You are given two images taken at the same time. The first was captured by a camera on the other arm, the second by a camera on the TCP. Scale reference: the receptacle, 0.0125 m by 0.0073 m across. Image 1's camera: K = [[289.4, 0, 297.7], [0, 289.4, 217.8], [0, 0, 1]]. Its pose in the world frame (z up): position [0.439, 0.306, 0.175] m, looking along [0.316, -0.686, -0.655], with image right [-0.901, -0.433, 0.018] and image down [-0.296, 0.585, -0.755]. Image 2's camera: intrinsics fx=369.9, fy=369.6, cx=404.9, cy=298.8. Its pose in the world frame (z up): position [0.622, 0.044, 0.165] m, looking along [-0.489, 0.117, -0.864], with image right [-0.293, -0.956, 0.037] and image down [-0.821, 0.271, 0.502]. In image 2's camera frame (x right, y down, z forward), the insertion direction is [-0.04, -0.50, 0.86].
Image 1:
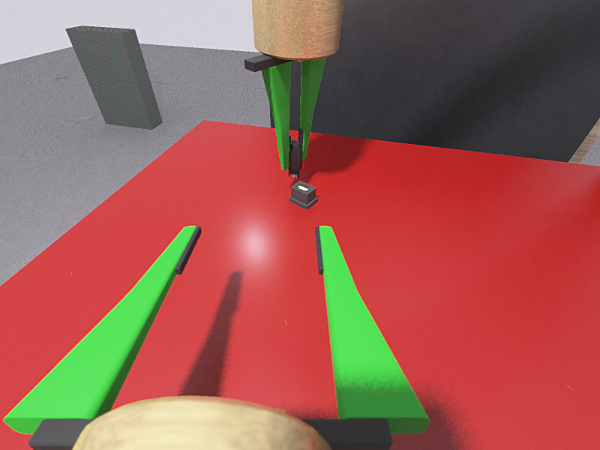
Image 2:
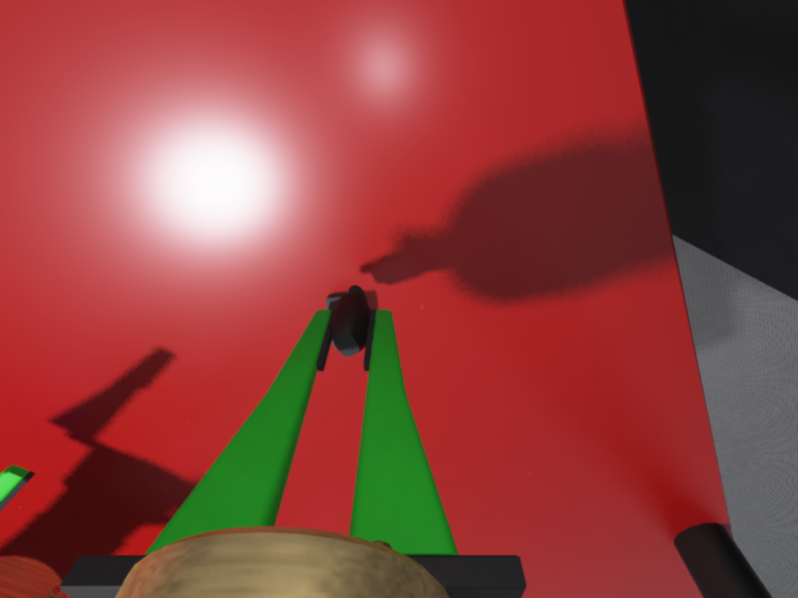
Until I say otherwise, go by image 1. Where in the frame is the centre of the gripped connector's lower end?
(294, 175)

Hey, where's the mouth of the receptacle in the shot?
(303, 187)

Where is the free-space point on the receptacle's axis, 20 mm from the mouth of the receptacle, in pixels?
(304, 169)

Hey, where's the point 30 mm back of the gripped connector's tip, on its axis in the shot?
(293, 149)

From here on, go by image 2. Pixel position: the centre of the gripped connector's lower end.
(358, 295)

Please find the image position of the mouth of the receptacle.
(344, 330)

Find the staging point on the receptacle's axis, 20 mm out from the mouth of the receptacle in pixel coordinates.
(340, 356)

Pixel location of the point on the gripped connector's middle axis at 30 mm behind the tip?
(349, 334)

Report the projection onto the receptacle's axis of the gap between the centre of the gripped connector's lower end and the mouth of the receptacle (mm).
0.7 mm

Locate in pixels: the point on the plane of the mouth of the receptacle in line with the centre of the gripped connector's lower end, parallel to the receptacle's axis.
(358, 295)

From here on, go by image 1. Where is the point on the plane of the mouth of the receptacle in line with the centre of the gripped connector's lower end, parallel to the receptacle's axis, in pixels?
(294, 176)

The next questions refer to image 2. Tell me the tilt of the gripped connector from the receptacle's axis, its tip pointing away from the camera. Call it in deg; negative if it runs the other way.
-1

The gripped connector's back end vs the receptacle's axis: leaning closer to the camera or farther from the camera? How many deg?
Farther, 1°

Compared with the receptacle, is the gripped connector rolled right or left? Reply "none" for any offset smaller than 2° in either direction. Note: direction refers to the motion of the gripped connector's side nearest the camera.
Left

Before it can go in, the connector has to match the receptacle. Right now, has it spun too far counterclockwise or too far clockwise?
counterclockwise

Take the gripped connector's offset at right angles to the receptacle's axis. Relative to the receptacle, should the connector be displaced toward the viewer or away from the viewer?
Away from the viewer

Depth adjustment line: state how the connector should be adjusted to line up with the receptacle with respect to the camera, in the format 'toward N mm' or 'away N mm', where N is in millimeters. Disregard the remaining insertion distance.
away 20.7 mm

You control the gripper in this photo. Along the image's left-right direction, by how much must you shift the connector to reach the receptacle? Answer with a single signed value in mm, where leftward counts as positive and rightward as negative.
+3.4 mm

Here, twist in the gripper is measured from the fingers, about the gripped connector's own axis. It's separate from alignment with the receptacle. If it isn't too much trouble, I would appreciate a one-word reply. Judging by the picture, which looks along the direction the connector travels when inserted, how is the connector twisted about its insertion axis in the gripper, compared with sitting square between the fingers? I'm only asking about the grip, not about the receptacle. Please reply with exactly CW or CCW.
CCW

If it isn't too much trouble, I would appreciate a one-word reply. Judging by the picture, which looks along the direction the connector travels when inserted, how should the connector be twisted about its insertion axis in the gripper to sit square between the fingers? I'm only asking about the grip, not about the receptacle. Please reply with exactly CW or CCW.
CW

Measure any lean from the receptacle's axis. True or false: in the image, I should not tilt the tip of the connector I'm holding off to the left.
False

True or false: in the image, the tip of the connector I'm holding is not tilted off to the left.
True

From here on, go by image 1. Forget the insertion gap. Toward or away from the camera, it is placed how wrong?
Too far away from the camera

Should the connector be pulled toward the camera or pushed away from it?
pulled

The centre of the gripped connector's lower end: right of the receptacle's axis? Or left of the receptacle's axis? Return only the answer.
Left

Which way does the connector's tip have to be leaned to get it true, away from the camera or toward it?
Toward

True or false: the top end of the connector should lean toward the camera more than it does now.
False
